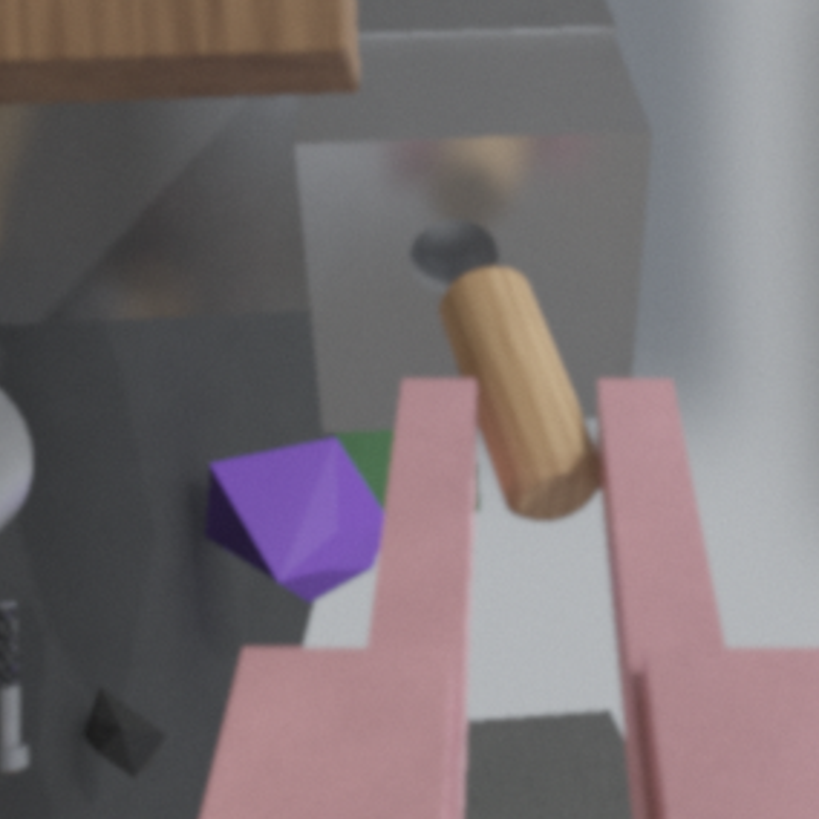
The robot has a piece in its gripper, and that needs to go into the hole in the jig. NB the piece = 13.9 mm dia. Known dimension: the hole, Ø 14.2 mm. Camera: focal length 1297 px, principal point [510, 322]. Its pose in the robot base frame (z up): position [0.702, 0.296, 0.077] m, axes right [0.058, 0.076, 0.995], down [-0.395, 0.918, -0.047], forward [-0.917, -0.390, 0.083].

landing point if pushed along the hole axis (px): [474, 241]
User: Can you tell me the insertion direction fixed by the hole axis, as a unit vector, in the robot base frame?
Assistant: [-0.52, -0.85, 0.00]
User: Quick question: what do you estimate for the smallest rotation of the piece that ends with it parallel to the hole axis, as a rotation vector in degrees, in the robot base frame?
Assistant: [-9, 6, -11]
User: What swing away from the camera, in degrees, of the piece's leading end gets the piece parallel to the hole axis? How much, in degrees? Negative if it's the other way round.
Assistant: 12.1
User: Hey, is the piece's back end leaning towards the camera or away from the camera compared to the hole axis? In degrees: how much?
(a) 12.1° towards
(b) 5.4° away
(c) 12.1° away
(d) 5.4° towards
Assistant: c
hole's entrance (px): [454, 257]
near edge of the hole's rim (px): [449, 219]
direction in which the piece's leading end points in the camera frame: [-0.28, -0.70, 0.65]
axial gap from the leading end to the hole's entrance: 14.7 mm
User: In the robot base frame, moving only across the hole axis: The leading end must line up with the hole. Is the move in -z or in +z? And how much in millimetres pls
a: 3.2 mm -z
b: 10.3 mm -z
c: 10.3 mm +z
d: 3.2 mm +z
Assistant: a
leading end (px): [481, 294]
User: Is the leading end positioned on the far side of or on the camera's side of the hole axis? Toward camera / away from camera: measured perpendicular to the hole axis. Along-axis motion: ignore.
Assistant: camera's side
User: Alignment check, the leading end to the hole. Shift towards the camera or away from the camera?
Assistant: away
